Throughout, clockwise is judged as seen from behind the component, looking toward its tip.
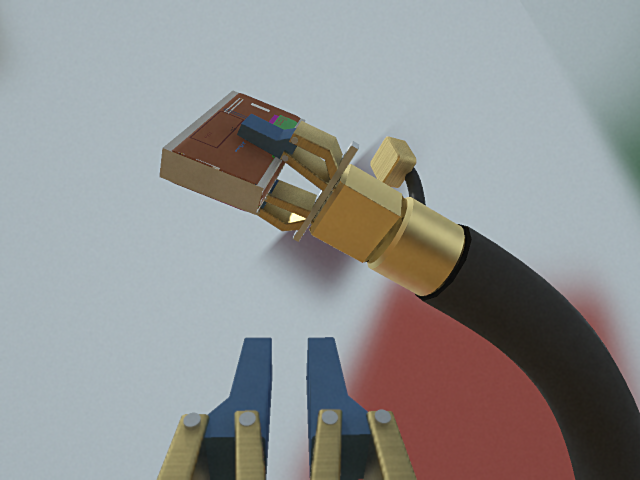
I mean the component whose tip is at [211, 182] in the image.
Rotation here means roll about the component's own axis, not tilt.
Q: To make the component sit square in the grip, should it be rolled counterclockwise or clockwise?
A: Counterclockwise
